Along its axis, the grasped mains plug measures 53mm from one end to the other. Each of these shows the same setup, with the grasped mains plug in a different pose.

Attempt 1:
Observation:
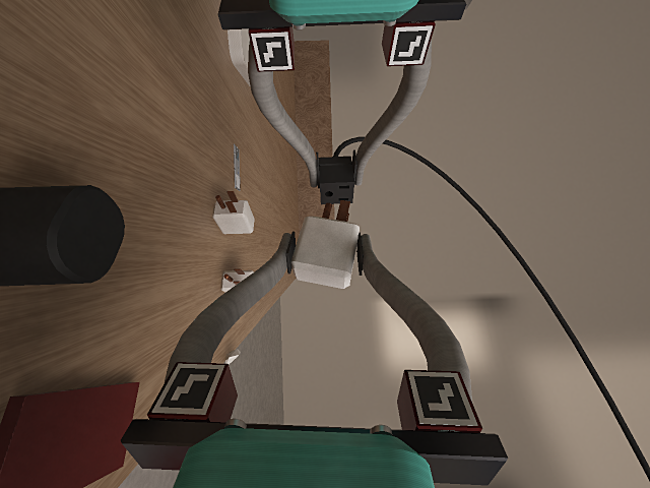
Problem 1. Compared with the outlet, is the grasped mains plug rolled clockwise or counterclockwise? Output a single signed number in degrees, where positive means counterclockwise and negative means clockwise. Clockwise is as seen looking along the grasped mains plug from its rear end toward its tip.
0

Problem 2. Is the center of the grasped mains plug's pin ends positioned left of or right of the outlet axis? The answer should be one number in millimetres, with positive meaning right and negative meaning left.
-0.3

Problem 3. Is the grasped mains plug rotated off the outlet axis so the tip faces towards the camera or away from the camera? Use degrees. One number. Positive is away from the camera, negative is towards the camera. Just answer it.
-2

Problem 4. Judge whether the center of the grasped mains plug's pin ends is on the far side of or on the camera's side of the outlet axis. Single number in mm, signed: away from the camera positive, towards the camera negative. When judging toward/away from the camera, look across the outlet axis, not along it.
-9.6

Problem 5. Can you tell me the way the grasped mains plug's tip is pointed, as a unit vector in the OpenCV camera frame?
[0.22, -0.85, 0.48]

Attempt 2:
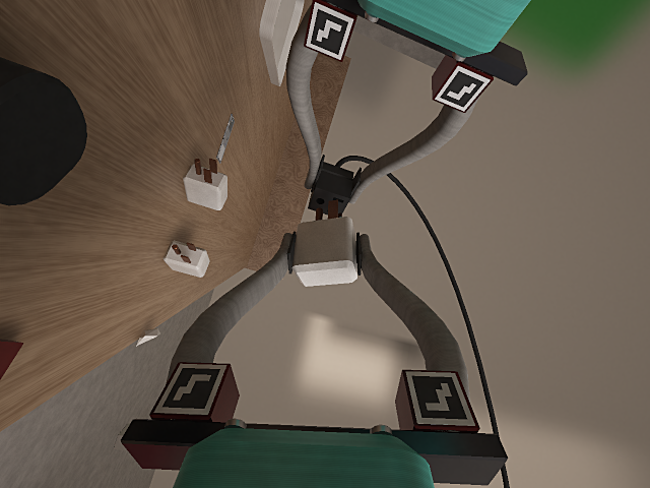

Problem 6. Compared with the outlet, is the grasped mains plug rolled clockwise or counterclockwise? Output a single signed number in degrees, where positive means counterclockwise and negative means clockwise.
+31

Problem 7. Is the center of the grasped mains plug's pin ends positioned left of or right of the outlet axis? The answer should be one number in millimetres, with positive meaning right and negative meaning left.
+0.4

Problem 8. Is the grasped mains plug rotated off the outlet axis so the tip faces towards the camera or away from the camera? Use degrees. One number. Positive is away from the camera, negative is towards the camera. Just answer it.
+1

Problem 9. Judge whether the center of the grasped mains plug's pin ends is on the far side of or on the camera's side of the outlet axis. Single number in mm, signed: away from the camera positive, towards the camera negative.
-1.6

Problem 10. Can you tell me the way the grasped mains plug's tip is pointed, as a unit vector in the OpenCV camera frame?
[0.04, -0.80, 0.59]

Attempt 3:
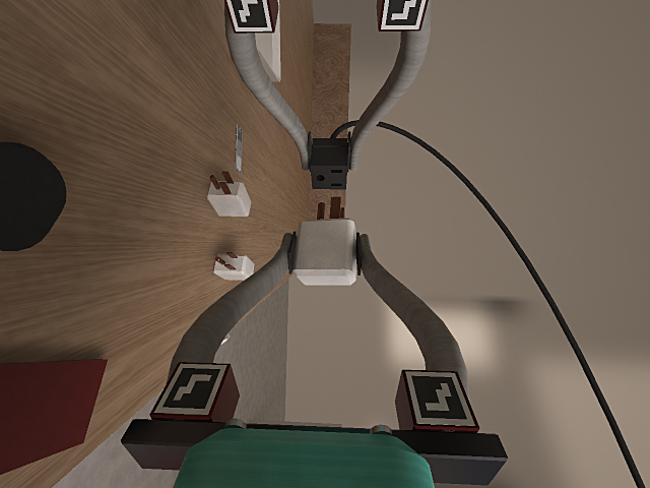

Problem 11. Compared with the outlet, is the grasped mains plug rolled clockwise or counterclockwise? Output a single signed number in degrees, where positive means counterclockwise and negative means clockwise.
+11

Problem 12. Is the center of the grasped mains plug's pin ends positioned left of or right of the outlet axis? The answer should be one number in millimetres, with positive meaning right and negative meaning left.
+1.5

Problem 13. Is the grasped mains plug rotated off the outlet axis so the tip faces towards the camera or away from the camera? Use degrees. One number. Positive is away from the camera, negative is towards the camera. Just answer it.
-6

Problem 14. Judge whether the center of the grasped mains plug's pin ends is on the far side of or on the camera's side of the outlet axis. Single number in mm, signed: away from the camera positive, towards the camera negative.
+2.8

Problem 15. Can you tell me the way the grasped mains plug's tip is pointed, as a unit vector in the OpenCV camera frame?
[0.08, -0.90, 0.43]

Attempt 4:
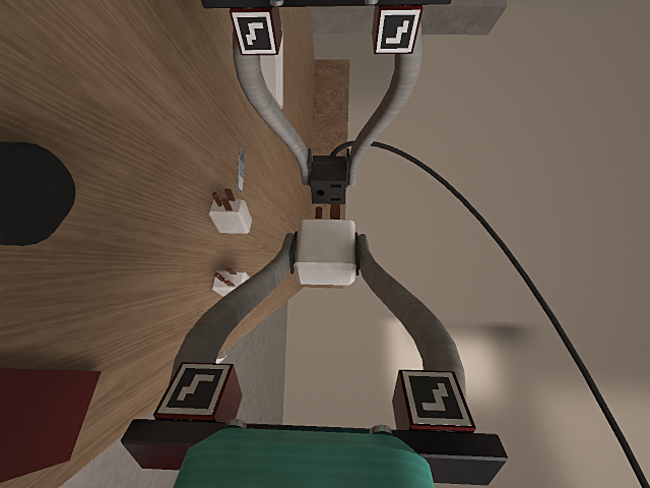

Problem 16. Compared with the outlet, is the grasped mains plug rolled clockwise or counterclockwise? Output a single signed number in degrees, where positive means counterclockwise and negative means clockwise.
0

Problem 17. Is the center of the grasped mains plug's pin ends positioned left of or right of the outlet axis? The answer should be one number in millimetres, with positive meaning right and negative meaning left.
0.0

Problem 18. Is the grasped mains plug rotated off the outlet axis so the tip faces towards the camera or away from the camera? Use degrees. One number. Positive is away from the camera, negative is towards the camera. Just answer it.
0

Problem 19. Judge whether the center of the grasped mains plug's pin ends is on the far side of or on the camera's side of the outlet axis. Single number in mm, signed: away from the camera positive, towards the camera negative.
0.0

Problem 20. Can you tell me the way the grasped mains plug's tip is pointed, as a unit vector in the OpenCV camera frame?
[0.04, -0.80, 0.59]

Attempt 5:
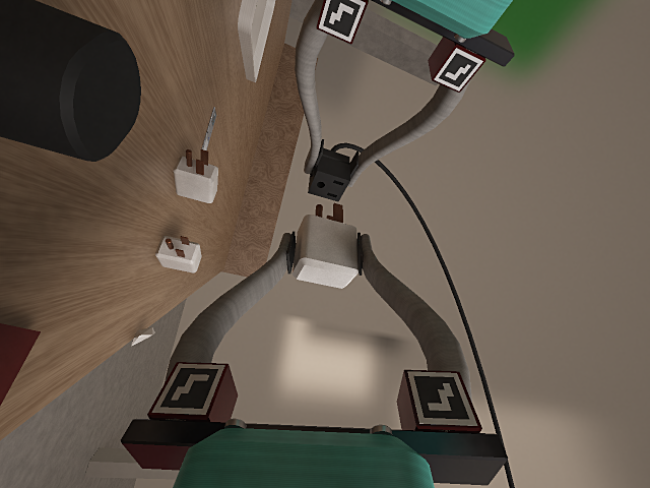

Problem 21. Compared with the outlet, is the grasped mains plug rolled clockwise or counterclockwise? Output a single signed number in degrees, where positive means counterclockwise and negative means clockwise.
0

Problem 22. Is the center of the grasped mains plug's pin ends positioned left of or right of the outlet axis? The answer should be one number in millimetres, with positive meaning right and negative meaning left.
0.0

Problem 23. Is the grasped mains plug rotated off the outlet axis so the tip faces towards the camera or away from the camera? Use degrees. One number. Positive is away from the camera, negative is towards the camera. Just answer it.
0

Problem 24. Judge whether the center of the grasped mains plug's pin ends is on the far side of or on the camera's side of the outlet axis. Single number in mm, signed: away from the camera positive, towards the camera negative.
-0.1

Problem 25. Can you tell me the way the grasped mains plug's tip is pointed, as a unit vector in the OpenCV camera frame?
[0.04, -0.80, 0.59]

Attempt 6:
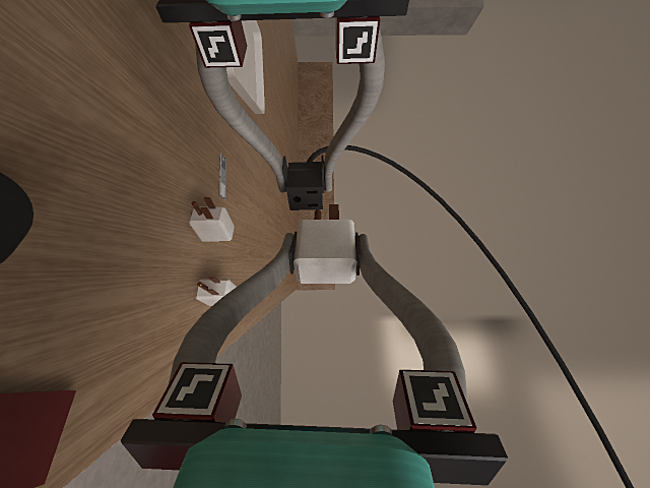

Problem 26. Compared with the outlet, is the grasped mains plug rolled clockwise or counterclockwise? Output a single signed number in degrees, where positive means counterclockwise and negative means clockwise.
0

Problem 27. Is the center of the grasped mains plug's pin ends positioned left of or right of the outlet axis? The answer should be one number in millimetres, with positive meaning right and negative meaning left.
+14.9

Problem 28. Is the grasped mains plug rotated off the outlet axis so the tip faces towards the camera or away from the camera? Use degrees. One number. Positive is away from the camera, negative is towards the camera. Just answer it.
+6

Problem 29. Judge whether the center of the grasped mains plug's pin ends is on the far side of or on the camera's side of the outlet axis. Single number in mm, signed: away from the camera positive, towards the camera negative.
-0.9

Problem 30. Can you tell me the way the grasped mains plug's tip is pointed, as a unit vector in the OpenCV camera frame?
[0.02, -0.74, 0.68]

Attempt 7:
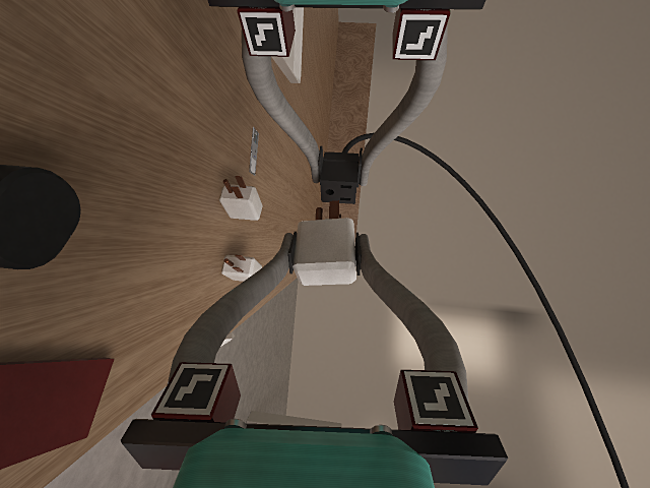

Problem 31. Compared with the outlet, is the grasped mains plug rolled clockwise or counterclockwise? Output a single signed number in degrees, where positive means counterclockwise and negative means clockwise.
+7

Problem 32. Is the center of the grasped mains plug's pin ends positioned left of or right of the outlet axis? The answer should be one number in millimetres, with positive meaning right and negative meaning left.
-5.7

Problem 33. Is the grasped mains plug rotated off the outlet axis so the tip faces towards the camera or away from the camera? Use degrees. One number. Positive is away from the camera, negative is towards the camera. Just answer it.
+6

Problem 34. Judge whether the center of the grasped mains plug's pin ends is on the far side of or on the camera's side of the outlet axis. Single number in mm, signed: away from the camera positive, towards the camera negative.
+2.9

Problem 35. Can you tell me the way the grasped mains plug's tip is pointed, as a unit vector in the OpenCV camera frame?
[0.04, -0.80, 0.59]

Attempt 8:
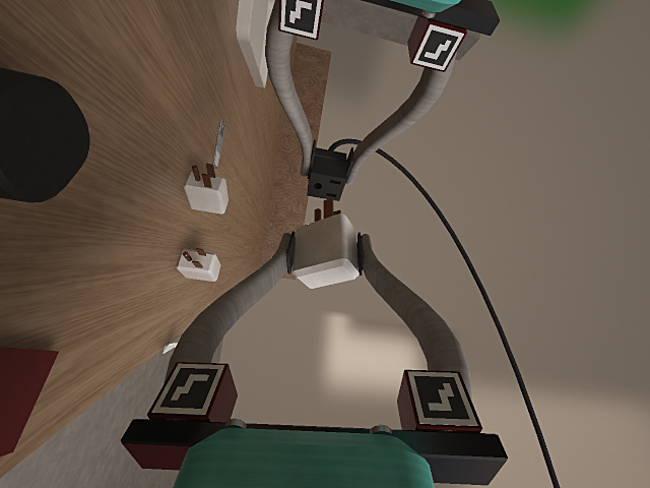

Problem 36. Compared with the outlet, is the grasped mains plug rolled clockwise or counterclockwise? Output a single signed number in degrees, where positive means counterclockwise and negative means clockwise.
+37

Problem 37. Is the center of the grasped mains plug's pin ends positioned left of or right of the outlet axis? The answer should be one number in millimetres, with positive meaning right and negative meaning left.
+0.4

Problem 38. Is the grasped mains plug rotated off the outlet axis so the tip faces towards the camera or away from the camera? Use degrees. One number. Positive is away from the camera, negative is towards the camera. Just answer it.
0

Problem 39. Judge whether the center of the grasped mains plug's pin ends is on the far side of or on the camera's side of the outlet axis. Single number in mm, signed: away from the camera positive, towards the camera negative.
+1.6

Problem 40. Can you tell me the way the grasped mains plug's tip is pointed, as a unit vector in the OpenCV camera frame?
[0.00, -0.82, 0.58]
